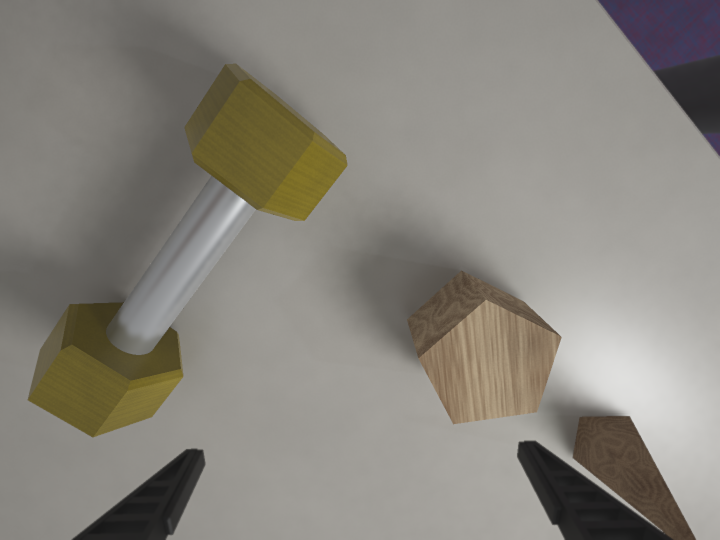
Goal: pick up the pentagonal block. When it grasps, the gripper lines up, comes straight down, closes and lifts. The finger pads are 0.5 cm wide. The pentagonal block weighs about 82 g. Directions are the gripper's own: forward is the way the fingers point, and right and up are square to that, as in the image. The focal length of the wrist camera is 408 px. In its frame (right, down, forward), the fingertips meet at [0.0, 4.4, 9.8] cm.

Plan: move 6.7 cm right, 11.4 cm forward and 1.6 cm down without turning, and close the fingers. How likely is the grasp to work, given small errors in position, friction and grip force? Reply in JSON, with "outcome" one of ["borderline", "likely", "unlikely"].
{"outcome": "borderline"}

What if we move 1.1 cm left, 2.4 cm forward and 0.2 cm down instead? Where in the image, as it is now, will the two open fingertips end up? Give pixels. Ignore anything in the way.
[197, 402] and [449, 396]

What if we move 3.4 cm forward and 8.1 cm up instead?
[210, 107] and [496, 101]

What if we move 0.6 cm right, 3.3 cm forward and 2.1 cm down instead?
[267, 435] and [491, 429]
